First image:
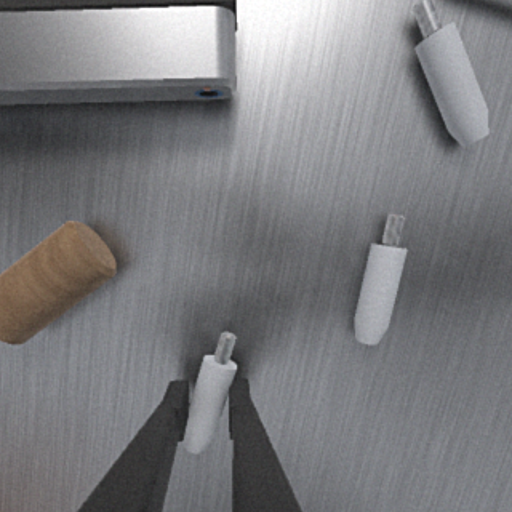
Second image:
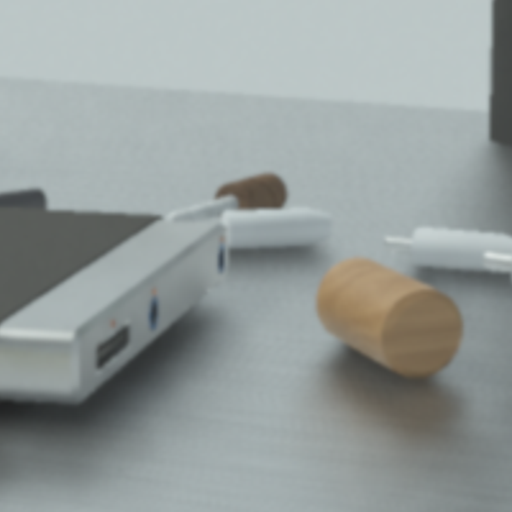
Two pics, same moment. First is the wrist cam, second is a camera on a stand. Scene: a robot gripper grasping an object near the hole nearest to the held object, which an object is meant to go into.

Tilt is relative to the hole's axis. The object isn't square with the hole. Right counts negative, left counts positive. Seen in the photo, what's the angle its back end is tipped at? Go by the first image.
18°
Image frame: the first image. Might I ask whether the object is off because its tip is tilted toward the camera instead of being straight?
Yes
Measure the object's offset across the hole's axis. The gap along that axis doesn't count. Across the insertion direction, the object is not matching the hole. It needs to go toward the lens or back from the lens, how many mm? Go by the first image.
Back from the lens, 3 mm.
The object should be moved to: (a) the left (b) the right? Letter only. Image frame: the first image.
a
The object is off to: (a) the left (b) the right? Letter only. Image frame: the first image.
b
